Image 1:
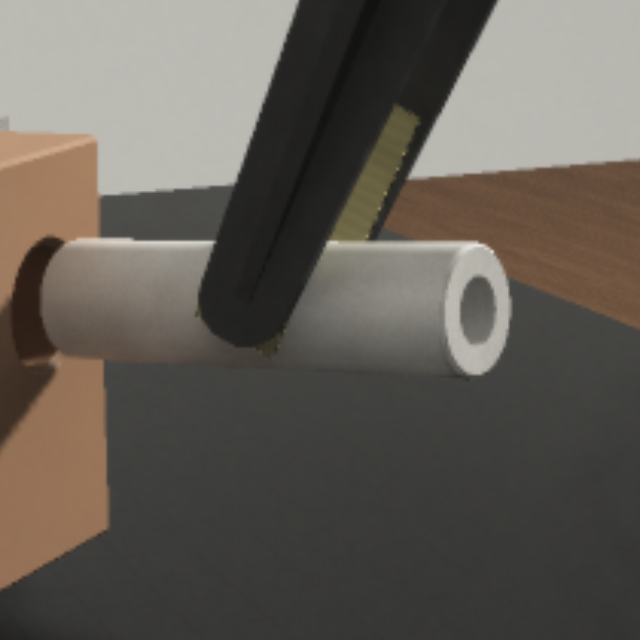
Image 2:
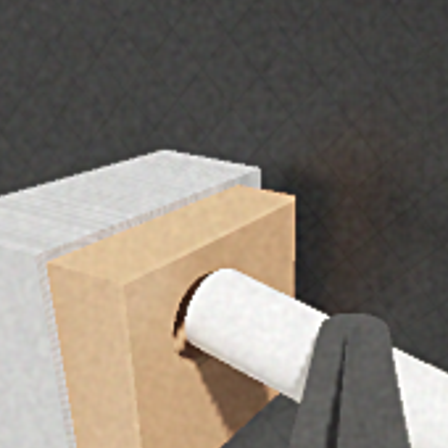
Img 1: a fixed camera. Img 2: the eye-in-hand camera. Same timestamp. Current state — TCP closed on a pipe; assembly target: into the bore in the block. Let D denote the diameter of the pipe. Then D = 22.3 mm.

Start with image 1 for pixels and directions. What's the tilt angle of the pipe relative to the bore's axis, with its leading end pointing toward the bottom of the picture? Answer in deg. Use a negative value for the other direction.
2
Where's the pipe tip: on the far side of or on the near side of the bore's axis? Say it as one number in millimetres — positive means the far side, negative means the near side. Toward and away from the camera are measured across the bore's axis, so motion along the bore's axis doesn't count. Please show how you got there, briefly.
Image 1: leading end at (78, 299), bore at (46, 306)
Image 2: leading end at (214, 307), bore at (204, 320)
Let g be the gap along the axis, d the offset away from image 1's camera, and s the offset downward in image 1
s ≈ -1.8 mm
In image 1 it looks 5.8 mm out along the axis: 0.87 g + 0.5 d = 5.8
In image 2 it looks -4.0 mm across the axis (down is positive): -0.95 d - 0.32 s = -4.0
Solving: g = 3.9 mm, d = 4.8 mm
Final answer: 4.8
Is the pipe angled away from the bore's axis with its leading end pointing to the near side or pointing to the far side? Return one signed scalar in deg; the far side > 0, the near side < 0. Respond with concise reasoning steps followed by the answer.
Leading end at (78, 299)
50 mm back along its center line: (304, 305)
If it were straight, that would be at (327, 320)
The difference has a component of 20.0 px to the near side
At about 2.32 px/mm, that's 20.0 / 2.32 = 8.6 mm
Its tail end leans asin(8.6 / 50) = 10° that way, so its leading end points to the far side
Final answer: 10
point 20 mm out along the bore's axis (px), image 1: (142, 314)
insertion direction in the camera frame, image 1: [-0.84, -0.08, 0.54]
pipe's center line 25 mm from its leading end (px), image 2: (292, 347)
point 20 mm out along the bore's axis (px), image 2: (268, 339)
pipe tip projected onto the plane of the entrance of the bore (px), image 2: (201, 304)
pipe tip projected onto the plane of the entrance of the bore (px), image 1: (60, 297)
